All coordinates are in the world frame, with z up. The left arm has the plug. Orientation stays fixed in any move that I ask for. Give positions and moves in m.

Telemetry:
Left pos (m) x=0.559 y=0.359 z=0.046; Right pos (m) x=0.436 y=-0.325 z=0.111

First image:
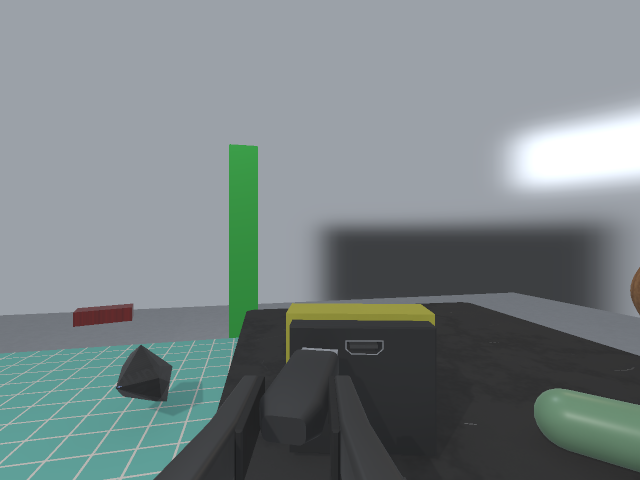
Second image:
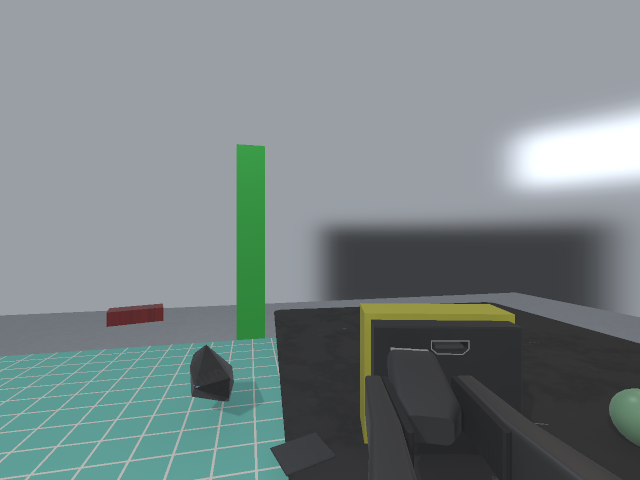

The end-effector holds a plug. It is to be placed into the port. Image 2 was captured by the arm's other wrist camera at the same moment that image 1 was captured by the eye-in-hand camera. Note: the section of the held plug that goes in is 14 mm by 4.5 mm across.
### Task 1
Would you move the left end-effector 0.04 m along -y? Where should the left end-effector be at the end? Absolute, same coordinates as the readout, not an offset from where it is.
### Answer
x=0.559 y=0.319 z=0.046
